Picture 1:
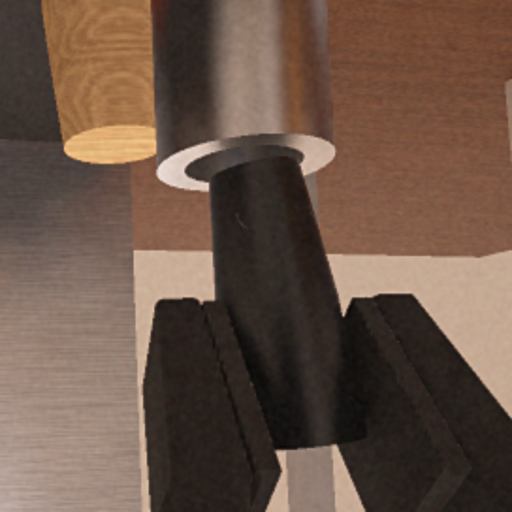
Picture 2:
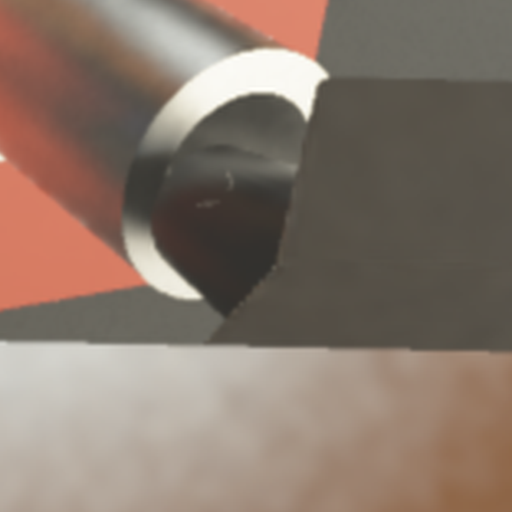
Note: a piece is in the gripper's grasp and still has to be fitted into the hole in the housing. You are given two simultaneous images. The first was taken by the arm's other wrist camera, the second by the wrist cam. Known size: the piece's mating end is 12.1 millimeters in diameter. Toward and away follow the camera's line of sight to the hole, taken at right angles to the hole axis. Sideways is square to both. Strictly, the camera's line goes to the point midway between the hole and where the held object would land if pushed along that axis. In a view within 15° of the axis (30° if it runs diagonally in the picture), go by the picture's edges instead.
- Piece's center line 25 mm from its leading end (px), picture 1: [292, 407]
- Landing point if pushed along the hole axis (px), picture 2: [193, 197]
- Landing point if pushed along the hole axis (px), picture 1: [252, 153]
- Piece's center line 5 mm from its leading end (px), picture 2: [251, 233]
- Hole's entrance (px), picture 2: [240, 175]
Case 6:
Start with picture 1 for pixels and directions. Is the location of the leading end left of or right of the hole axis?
Right
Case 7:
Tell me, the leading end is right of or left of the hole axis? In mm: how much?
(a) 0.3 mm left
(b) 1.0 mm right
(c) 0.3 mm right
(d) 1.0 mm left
b
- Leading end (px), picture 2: [210, 209]
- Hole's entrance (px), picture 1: [242, 165]
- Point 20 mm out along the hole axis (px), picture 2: [422, 305]
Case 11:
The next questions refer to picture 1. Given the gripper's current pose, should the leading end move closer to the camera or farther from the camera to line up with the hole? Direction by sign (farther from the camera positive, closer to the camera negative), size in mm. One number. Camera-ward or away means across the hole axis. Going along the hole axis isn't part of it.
3.8
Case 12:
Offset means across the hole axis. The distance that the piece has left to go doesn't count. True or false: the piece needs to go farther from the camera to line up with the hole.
True
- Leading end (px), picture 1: [253, 172]
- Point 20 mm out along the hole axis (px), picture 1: [251, 343]
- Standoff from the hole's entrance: 2.1 mm
